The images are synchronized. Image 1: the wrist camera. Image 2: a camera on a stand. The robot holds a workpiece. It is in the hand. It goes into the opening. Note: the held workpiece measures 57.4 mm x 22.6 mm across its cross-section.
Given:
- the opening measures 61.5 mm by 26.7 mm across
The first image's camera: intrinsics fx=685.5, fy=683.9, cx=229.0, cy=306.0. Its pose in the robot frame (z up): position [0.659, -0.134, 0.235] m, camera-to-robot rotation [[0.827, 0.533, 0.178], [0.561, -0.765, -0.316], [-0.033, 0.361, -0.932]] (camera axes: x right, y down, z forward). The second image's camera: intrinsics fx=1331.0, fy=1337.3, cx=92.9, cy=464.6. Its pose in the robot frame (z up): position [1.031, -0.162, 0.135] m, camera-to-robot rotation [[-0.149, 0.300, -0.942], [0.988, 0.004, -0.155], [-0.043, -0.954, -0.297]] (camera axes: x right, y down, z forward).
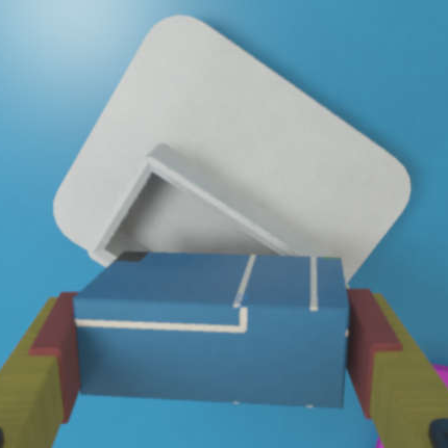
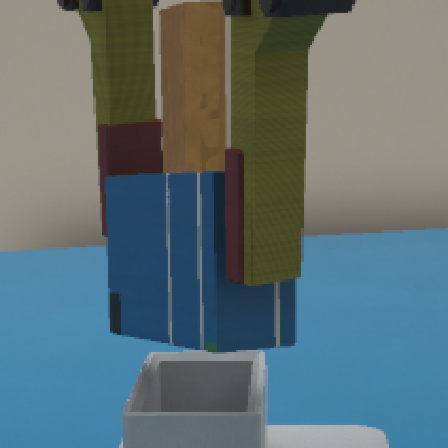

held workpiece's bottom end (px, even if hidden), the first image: [231, 294]
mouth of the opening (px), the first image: [219, 272]
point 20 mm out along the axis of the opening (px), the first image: [215, 296]
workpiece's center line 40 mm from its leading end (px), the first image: [209, 350]
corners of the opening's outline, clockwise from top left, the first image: [151, 172], [335, 292], [281, 362], [102, 251]
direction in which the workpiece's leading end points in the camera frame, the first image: [0.11, -0.32, 0.94]
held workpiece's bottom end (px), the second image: [197, 339]
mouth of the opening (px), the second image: [199, 379]
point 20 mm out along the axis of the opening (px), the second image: [198, 304]
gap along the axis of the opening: 11.7 mm
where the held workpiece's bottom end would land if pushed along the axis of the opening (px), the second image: [198, 383]
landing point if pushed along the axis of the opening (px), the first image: [232, 280]
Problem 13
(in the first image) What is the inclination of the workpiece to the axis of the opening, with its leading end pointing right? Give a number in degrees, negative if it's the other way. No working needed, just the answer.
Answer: 5
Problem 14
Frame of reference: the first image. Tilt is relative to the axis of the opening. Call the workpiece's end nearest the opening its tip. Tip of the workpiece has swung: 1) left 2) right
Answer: 2
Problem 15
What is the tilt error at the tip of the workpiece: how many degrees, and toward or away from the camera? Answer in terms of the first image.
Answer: 2° away from the camera
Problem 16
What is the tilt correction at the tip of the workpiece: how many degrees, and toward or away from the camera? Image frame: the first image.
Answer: 2° toward the camera
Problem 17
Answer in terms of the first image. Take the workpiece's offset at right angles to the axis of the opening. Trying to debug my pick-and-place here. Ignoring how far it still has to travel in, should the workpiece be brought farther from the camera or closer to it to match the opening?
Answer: Closer
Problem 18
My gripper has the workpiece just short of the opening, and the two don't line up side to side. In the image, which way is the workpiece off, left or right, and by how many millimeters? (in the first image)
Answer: Right, 3.9 mm
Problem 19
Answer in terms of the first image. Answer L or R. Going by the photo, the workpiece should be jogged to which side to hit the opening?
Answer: L
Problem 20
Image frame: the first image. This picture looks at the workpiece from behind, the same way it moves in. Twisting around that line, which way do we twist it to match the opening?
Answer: Clockwise.
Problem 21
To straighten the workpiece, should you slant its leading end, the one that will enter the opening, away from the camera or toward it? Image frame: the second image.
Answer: away
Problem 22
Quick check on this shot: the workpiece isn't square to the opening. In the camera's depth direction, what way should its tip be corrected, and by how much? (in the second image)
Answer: Away from the camera, 5°
